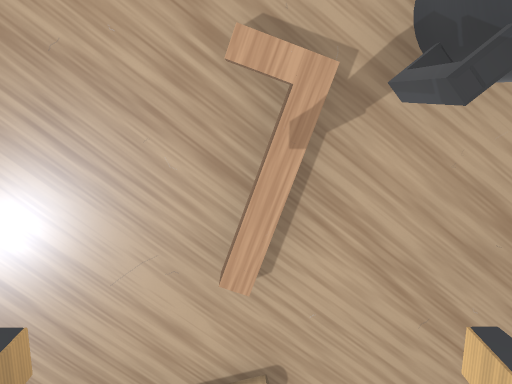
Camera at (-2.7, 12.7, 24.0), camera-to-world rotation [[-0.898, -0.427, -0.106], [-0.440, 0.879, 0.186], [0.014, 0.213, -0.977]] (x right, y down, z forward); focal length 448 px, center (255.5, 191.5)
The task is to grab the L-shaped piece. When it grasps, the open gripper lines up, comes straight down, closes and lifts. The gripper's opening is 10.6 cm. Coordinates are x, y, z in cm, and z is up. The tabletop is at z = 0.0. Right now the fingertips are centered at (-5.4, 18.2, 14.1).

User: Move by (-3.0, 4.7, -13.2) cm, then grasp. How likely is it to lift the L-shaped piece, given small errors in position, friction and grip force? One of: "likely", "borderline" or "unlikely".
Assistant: unlikely

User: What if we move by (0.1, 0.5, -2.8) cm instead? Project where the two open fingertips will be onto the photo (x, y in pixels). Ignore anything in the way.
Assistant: (64, 312) and (409, 312)
